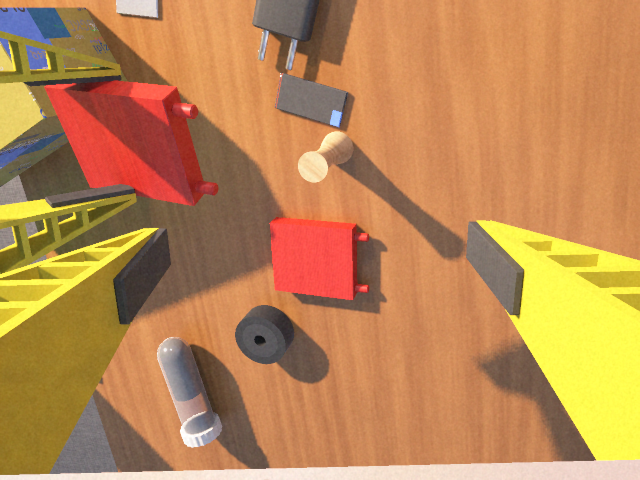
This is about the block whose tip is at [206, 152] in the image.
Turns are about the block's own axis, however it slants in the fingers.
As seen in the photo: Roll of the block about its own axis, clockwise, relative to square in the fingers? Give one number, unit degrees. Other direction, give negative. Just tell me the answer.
-20

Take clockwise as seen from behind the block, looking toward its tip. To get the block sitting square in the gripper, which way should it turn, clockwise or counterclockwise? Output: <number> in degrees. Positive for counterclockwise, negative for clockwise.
20
